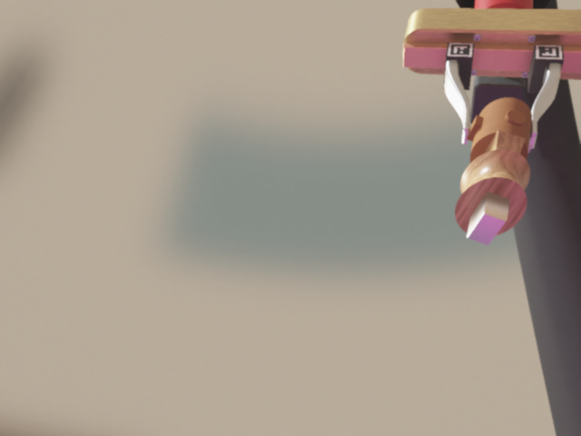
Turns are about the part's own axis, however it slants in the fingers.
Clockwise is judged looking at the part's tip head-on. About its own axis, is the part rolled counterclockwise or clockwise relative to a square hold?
clockwise
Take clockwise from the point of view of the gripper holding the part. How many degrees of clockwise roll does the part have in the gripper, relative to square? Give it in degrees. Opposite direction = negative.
-17
